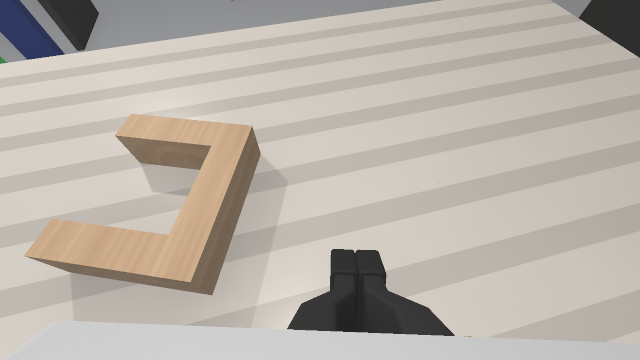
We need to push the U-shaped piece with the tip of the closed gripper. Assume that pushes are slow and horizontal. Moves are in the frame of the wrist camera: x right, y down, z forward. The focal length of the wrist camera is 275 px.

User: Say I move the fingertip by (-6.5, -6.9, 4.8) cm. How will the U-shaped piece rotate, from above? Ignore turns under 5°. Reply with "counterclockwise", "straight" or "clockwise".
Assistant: counterclockwise
